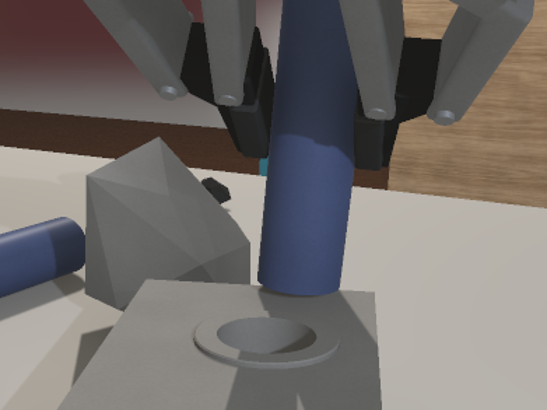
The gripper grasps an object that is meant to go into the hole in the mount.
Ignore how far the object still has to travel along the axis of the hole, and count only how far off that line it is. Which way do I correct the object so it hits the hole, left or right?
left
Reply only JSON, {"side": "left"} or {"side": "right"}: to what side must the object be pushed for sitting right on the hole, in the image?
{"side": "left"}
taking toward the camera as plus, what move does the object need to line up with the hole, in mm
+40.4 mm
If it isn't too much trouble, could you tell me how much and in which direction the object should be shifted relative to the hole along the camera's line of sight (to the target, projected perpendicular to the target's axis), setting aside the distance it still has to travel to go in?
40.4 mm toward the camera
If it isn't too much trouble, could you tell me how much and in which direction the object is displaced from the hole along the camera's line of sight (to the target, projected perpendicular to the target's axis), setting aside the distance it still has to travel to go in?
40.4 mm away from the camera
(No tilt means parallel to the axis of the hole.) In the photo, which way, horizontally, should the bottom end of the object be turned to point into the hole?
Right
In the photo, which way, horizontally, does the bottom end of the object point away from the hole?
Left
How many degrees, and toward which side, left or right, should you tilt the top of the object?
3 degrees, left
